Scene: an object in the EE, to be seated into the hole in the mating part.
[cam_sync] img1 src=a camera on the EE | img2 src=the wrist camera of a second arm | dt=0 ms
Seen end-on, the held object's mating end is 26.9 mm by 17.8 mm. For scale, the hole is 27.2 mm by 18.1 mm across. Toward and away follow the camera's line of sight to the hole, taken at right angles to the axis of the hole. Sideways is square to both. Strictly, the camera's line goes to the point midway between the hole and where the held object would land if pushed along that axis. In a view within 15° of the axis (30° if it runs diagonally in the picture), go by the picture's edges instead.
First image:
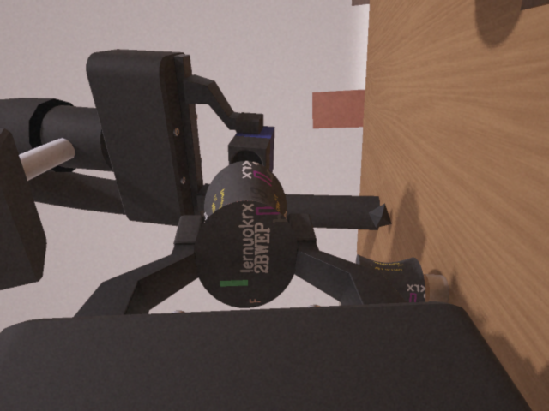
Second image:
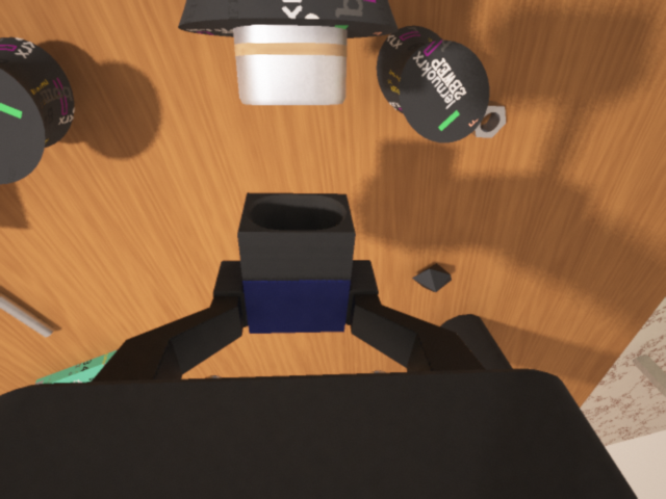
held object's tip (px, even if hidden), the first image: (245, 195)
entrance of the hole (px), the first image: (247, 172)
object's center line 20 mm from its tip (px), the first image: (246, 216)
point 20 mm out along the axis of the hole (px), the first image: (239, 188)
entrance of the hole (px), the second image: (297, 211)
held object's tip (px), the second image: (293, 103)
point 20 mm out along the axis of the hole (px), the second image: (297, 144)
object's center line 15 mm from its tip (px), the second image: (291, 35)
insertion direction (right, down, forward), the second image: [-0.05, 0.80, 0.59]
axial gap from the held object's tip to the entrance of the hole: 28.9 mm
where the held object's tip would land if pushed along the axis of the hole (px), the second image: (294, 201)
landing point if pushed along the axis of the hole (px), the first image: (255, 171)
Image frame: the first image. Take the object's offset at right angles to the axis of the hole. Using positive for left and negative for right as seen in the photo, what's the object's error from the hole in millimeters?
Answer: -4.6 mm
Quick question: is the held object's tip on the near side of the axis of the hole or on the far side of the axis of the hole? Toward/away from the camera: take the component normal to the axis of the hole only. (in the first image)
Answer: near side
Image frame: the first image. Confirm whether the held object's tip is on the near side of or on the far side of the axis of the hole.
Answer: near side
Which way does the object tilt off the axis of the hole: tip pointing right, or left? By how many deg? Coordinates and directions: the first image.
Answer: 11° left
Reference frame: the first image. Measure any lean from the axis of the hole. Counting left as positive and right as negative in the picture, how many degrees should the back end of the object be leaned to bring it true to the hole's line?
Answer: 11°
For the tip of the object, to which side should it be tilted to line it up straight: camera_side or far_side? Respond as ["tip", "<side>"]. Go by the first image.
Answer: ["tip", "camera_side"]
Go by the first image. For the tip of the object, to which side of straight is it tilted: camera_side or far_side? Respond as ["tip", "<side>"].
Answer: ["tip", "far_side"]
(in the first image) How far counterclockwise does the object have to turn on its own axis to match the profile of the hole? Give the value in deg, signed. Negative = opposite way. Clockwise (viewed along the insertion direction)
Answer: 0
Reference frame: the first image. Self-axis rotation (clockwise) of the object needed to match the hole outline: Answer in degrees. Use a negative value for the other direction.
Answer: 0
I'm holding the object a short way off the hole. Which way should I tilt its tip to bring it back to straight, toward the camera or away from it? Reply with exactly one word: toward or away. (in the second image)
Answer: away
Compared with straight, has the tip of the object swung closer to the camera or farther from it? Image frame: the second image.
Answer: closer
